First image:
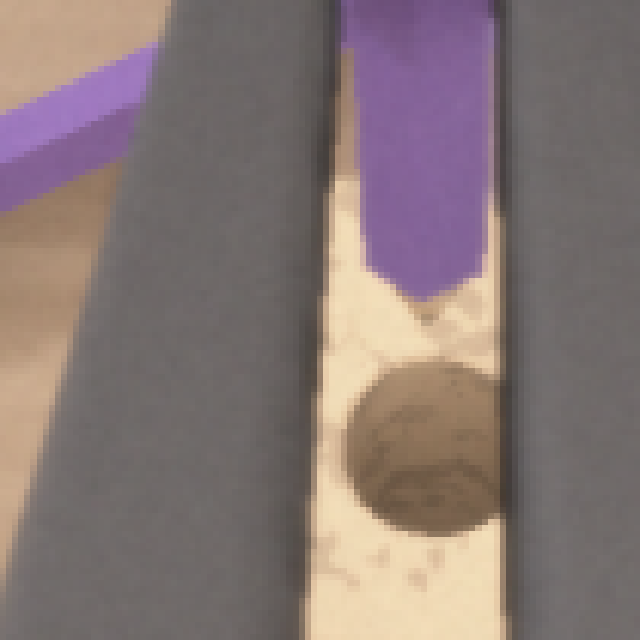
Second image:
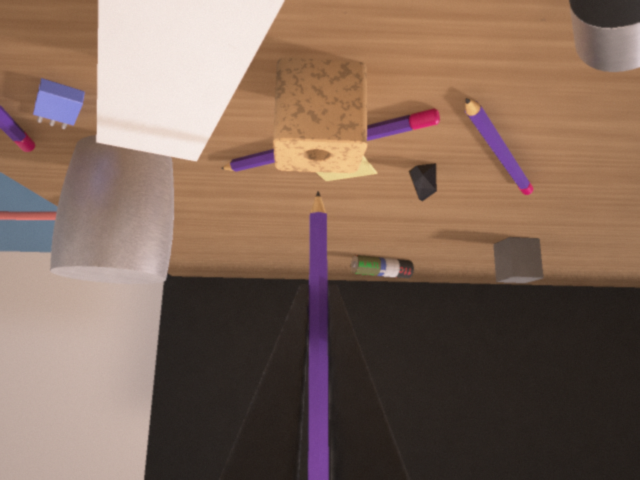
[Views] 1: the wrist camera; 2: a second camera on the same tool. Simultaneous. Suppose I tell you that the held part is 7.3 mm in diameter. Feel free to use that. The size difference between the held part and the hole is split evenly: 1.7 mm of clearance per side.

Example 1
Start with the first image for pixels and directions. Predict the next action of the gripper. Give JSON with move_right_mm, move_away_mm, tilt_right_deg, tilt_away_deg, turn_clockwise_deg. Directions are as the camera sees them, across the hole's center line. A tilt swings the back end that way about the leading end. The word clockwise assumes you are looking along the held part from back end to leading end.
{"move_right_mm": 0.8, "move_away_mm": -0.4, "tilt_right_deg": 1, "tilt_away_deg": 2, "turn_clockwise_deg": 0}
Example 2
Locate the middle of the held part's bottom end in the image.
[426, 318]
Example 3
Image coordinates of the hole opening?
[437, 444]
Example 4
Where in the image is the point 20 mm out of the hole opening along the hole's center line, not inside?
[443, 276]
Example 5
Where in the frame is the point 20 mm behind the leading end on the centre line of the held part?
[424, 139]
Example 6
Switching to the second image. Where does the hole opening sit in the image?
[316, 155]
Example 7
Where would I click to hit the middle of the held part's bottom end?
[318, 191]
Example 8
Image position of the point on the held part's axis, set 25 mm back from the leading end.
[318, 255]
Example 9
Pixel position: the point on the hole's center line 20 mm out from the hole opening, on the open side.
[315, 204]
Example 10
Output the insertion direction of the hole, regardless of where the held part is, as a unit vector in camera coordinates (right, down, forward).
[0.02, -0.97, 0.24]
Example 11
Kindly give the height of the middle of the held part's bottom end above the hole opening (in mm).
15
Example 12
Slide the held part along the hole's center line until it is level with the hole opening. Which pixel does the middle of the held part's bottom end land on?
[318, 156]
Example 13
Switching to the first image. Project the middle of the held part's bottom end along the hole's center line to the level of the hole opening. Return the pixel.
[423, 437]
